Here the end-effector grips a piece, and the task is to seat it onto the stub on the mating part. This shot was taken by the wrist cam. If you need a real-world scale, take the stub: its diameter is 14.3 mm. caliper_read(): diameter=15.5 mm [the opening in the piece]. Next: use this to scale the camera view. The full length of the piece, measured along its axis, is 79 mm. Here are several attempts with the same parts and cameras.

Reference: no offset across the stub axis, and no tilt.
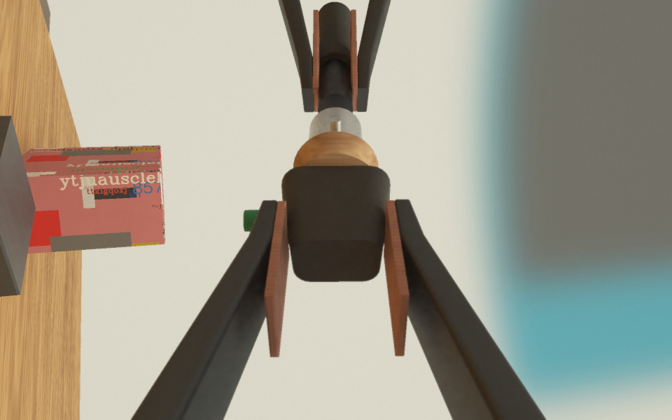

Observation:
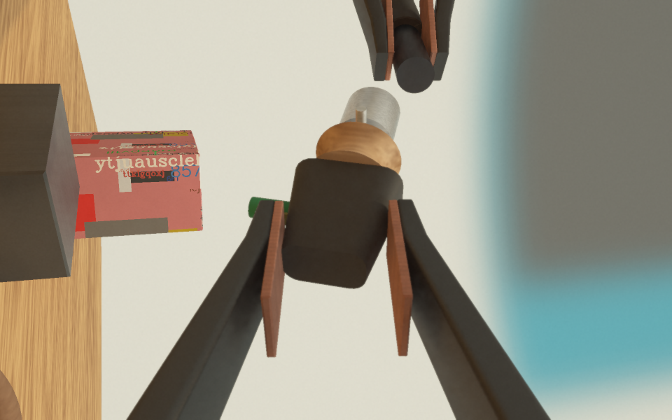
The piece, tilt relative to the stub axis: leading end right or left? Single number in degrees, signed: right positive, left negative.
+15

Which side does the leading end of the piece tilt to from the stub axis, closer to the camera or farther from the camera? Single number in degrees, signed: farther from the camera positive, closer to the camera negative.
-6

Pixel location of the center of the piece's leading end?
(373, 110)

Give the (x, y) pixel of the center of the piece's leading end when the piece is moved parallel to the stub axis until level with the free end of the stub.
(371, 97)

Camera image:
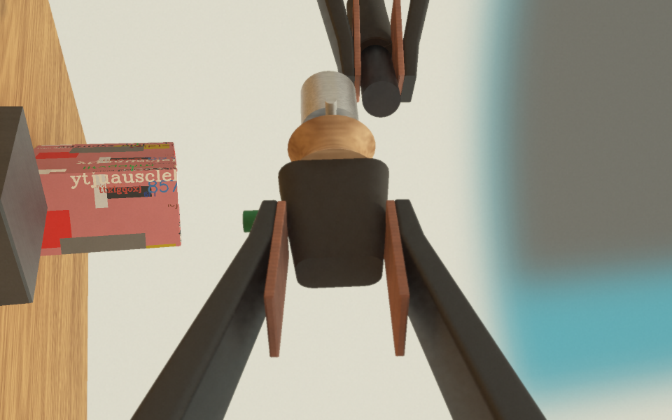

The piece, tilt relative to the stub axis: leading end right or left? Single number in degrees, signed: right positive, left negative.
-1

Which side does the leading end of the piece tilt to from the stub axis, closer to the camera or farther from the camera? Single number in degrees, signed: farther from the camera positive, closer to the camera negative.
-15

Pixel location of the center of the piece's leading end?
(328, 93)

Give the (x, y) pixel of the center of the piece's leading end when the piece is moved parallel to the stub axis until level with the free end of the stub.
(328, 90)

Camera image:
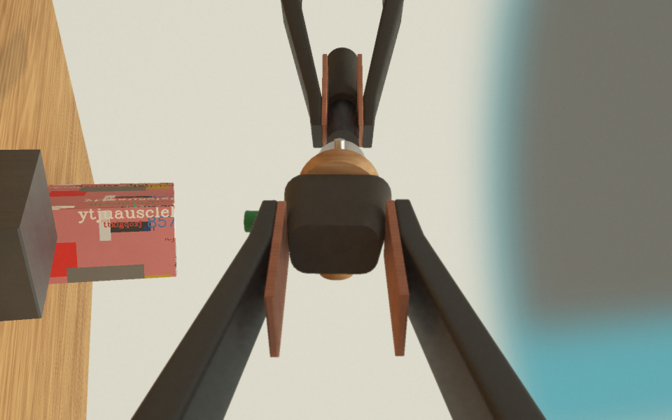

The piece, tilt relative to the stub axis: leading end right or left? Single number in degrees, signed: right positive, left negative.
+1

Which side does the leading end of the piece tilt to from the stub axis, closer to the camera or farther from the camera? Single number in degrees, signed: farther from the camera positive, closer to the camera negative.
+8

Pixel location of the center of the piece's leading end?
(341, 164)

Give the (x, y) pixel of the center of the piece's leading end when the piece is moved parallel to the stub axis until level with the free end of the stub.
(341, 136)

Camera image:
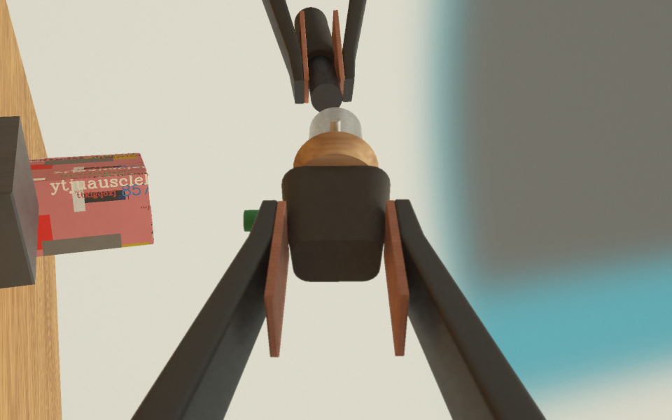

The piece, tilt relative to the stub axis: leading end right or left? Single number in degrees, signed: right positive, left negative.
+5

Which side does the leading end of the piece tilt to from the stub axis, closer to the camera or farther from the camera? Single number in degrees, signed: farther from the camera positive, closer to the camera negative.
-1

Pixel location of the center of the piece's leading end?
(335, 131)

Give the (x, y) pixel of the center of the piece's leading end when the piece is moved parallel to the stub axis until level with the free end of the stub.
(326, 87)

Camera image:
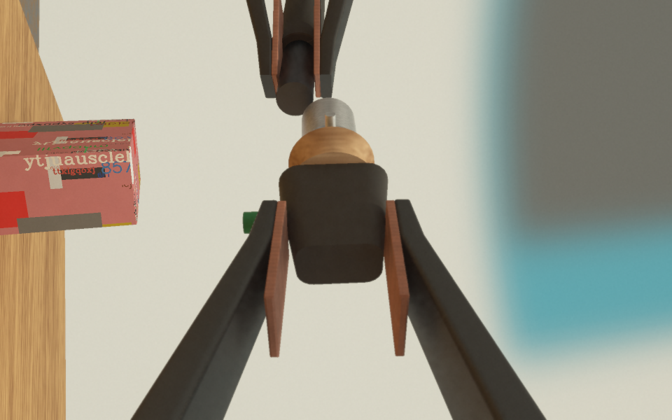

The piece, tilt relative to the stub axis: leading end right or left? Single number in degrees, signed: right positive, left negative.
-3

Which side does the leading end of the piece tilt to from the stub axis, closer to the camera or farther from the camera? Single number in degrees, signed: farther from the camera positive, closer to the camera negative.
0

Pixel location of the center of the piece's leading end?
(328, 121)

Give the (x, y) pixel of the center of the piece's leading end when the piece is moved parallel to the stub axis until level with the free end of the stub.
(328, 110)

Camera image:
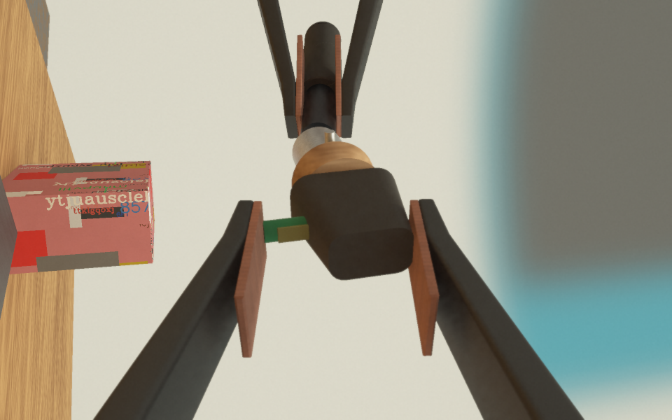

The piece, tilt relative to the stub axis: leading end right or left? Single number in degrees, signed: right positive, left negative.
-12

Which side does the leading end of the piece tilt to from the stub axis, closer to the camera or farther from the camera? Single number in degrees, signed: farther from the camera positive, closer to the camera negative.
+8

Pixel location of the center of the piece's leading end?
(317, 151)

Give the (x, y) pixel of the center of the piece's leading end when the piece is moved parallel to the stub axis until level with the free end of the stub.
(318, 138)
